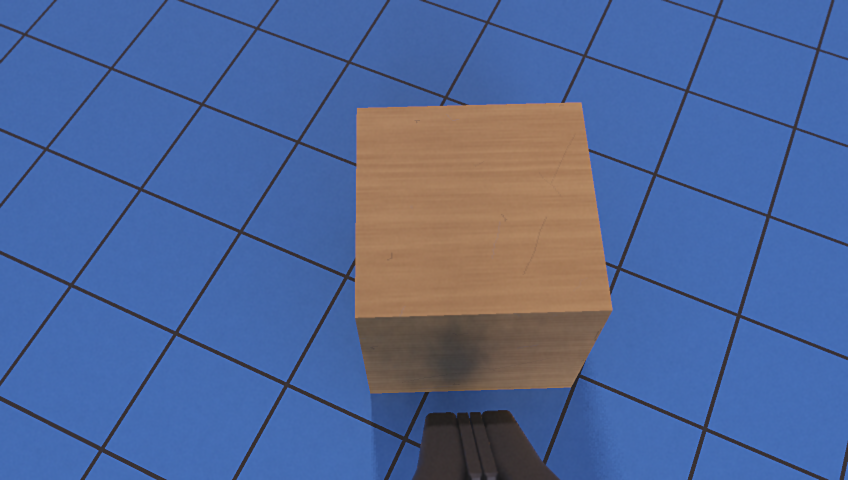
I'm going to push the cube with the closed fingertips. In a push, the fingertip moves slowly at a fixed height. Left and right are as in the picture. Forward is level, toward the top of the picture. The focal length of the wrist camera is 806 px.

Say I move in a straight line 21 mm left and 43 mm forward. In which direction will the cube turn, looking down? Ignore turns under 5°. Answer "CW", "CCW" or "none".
CW
